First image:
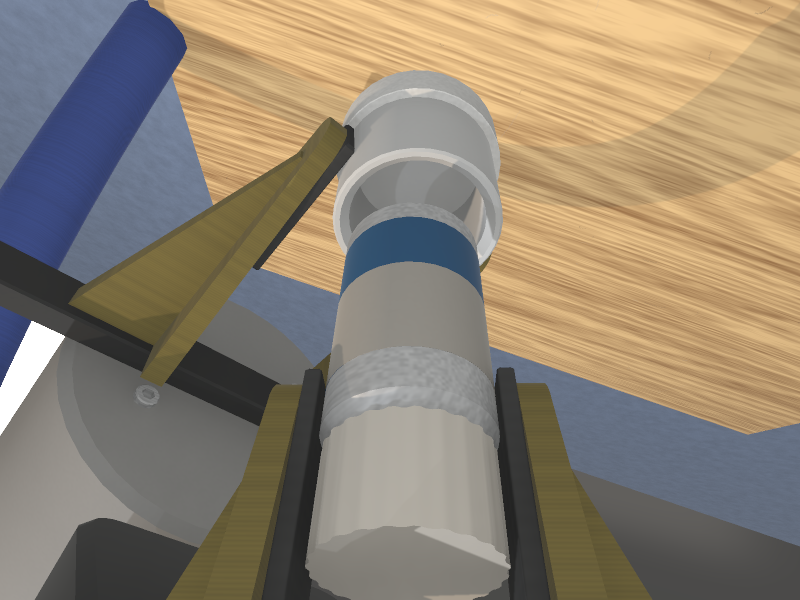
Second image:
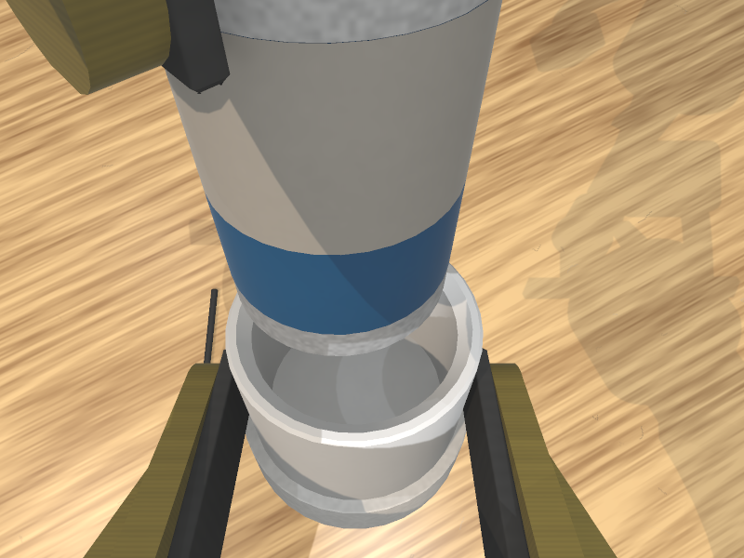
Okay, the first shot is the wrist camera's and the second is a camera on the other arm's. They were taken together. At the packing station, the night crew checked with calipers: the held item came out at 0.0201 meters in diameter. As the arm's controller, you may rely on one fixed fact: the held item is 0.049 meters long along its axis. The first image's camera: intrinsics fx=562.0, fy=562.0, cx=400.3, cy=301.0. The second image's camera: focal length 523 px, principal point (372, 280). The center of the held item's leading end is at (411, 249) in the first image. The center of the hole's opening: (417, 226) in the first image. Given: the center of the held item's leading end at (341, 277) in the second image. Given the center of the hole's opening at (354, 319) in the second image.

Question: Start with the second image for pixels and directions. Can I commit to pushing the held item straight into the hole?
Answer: Not yet. Move the held item 1 mm right. Then slide it straight in.
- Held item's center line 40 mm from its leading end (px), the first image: (408, 485)
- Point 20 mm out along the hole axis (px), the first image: (417, 309)
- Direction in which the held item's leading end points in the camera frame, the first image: [0.02, -0.68, 0.73]
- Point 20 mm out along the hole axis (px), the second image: (351, 182)
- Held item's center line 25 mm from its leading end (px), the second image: (328, 29)
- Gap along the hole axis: 7 mm
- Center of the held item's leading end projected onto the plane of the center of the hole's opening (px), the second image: (344, 318)
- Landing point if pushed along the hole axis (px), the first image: (412, 222)
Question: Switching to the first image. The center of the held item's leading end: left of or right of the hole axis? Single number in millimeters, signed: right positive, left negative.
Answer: -1
